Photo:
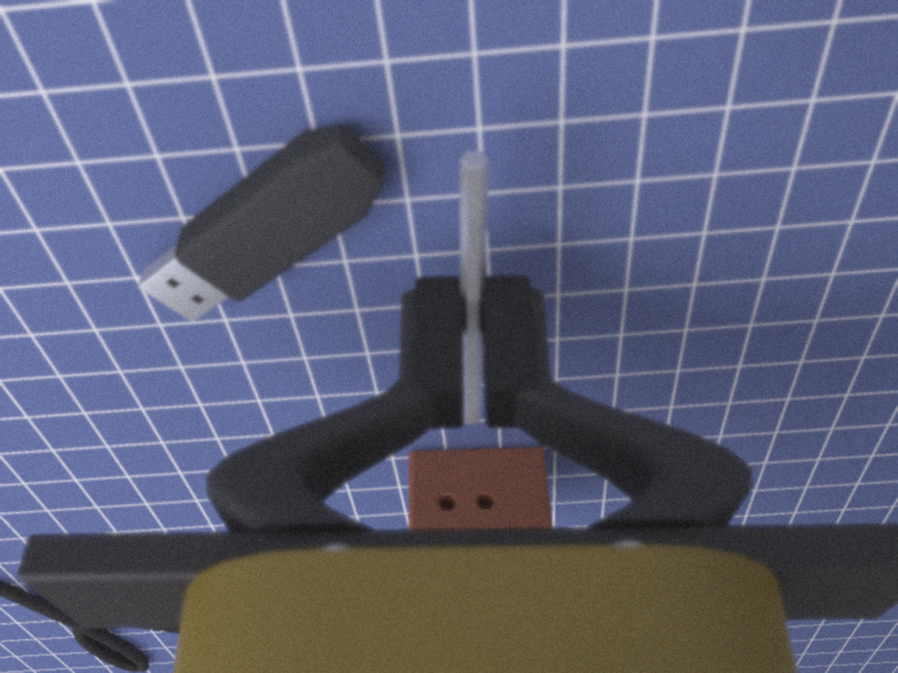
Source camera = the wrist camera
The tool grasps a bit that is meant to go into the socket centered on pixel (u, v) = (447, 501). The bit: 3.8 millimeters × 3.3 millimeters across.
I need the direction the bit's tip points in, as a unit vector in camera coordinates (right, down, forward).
[0.01, 0.56, 0.83]
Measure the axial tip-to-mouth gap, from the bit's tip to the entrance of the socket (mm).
29 mm
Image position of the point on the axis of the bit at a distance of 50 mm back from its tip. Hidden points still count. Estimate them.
(473, 254)
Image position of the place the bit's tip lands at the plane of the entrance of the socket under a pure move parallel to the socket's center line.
(470, 493)
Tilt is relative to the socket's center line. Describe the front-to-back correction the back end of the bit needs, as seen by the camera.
Leaning away from the camera
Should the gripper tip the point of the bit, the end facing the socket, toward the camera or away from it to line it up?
Toward the camera
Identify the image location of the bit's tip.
(470, 417)
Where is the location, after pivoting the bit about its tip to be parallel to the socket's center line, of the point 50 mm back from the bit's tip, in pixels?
(472, 225)
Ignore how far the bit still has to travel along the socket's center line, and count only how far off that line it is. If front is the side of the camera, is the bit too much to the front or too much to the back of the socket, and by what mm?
Too much to the back, 2 mm.
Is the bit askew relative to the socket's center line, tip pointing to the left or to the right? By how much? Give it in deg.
0°
